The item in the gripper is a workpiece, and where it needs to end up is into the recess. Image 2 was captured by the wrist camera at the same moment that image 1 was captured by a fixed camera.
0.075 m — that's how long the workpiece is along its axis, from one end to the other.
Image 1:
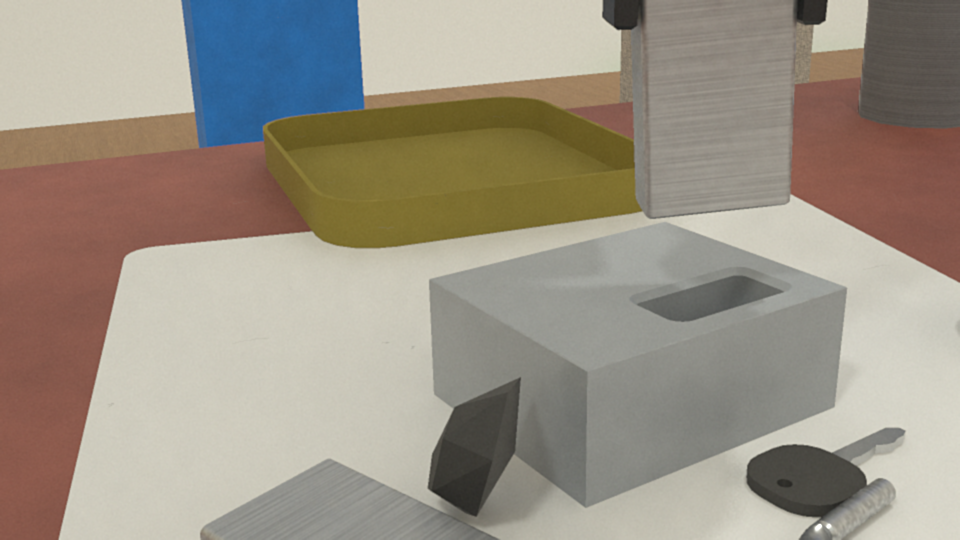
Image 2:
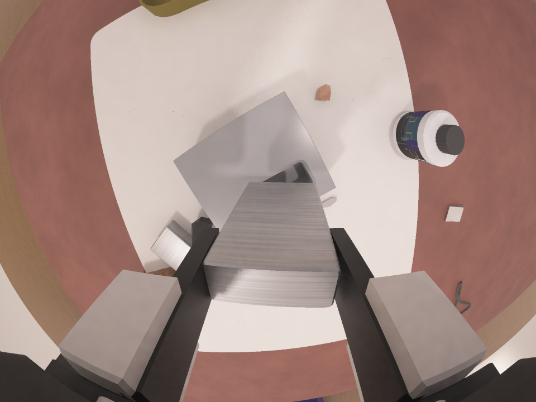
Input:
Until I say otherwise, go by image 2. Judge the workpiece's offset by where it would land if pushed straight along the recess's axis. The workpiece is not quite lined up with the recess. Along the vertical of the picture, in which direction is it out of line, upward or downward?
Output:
Upward
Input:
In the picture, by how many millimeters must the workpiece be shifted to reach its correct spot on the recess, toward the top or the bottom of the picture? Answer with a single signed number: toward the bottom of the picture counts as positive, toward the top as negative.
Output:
+2 mm
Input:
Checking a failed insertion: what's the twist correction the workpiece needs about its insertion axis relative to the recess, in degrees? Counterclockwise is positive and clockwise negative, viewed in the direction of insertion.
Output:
29°
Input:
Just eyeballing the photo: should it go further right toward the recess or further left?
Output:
It should go further right.
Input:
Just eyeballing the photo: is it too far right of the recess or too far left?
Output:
It's too far left.
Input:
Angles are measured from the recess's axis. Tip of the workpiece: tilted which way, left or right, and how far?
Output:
4° to the right
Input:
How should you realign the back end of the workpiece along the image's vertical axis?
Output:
Tilt it up
